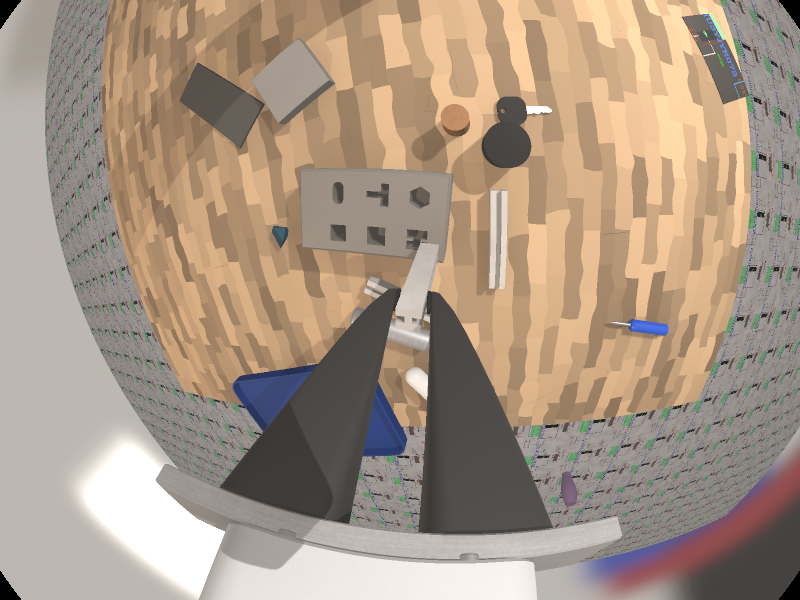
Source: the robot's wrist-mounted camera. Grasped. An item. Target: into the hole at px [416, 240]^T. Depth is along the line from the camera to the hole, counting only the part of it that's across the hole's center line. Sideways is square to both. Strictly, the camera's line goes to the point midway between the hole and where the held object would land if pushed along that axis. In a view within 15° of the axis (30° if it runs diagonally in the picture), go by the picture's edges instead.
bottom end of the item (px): (429, 251)
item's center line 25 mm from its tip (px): (423, 269)
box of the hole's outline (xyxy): [406, 229, 427, 251]
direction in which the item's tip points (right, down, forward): [0.21, -0.56, 0.80]
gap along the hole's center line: 2 mm
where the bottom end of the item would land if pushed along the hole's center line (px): (429, 251)
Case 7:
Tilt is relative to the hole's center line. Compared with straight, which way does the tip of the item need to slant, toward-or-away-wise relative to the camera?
Away from the camera
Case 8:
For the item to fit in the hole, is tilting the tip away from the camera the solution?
Yes
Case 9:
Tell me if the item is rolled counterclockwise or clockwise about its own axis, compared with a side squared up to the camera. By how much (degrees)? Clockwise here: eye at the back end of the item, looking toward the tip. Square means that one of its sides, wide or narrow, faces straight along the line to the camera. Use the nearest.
11 degrees counterclockwise
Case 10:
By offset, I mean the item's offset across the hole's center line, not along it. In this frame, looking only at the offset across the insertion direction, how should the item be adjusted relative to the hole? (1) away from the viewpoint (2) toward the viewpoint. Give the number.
2
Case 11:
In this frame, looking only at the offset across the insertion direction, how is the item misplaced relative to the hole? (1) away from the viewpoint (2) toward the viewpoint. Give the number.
1
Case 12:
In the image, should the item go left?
Yes
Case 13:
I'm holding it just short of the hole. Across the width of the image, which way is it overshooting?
To the right.
